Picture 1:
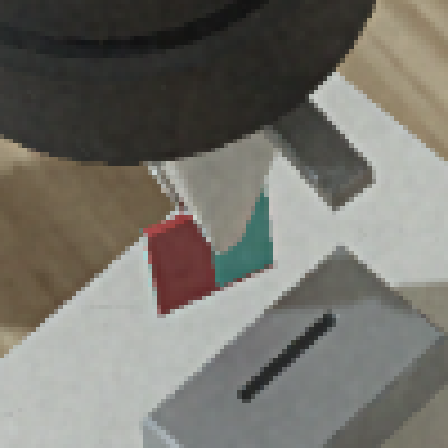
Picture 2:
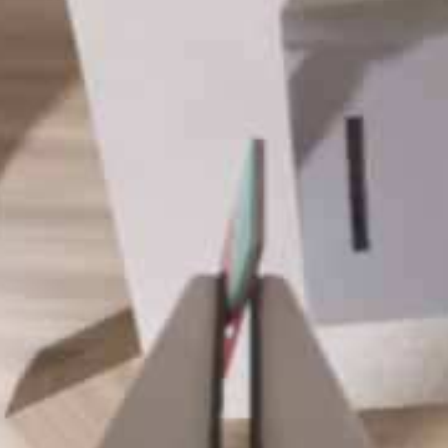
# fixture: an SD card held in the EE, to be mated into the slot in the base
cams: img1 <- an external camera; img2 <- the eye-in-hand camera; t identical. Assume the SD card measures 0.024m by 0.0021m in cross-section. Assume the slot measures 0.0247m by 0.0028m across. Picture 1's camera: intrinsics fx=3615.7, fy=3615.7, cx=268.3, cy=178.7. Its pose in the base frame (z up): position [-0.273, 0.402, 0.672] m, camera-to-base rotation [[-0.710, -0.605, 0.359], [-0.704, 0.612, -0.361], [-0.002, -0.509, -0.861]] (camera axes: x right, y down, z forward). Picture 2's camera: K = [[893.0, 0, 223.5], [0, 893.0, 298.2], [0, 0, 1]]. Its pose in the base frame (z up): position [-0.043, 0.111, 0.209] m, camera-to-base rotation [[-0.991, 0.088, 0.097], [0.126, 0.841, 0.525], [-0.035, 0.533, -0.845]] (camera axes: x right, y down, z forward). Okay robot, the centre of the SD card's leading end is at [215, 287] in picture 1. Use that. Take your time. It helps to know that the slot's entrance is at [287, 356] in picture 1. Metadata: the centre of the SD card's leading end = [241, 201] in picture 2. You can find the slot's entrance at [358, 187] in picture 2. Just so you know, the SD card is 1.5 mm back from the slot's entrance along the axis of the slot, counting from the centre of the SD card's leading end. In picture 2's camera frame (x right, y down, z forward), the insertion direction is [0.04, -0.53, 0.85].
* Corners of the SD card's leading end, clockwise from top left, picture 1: [155, 308], [270, 257], [274, 266], [159, 317]
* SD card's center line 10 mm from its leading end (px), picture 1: [211, 263]
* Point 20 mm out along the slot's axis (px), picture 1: [288, 305]
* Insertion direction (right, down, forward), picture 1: [0.00, 0.51, 0.86]
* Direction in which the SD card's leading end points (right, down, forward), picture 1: [0.05, 0.48, 0.88]
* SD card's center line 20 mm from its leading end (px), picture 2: [238, 268]
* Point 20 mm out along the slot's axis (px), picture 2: [370, 245]
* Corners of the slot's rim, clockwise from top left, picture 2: [345, 117], [363, 115], [369, 251], [353, 252]
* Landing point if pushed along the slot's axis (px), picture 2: [241, 197]
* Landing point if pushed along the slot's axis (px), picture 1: [215, 291]

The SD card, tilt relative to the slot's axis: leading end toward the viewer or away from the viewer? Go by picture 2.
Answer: Toward

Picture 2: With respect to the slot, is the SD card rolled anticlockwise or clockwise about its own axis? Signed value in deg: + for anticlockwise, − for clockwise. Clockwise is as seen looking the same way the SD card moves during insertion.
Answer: -20

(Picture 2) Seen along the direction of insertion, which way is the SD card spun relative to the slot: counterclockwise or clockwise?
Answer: It's spun clockwise.

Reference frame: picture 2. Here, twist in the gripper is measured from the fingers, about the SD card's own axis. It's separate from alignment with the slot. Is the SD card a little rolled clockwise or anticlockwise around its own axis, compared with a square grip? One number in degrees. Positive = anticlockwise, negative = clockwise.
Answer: -12

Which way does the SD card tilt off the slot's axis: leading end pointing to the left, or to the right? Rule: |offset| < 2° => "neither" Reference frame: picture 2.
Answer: neither
